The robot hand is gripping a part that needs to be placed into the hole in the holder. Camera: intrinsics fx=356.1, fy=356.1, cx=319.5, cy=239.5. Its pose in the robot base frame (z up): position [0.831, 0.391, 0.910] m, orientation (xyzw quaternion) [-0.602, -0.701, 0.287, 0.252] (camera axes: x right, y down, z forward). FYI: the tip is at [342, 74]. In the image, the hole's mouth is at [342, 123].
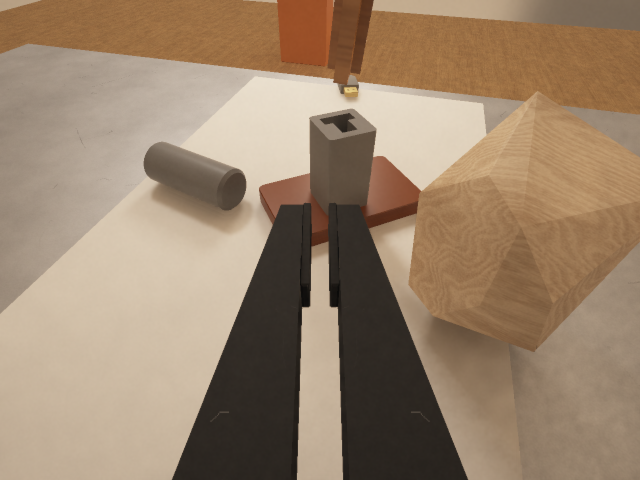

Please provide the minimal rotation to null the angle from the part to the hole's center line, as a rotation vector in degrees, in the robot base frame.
[6, -9, 0]
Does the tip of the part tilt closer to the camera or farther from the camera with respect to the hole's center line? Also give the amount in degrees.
farther, 9°
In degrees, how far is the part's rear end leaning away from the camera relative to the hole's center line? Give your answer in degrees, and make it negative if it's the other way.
-9
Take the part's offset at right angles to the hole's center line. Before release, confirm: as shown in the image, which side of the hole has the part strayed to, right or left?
Left
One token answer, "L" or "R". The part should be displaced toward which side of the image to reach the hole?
R
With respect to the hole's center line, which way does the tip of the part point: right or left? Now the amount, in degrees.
left, 5°
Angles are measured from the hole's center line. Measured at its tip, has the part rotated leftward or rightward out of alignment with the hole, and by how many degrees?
Leftward, 5°
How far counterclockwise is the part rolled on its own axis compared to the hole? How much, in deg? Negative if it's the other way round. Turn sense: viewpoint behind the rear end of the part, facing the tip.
-35
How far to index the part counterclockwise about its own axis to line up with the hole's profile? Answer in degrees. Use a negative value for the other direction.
35
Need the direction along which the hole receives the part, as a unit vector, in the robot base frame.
[0.00, 0.00, -1.00]
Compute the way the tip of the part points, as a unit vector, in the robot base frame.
[-0.15, -0.10, -0.98]
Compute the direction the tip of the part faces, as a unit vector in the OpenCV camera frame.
[-0.08, 0.58, 0.81]
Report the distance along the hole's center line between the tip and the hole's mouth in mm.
23.9 mm
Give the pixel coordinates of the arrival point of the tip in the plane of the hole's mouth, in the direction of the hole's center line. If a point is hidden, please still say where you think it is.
[340, 123]
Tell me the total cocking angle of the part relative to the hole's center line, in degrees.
10°
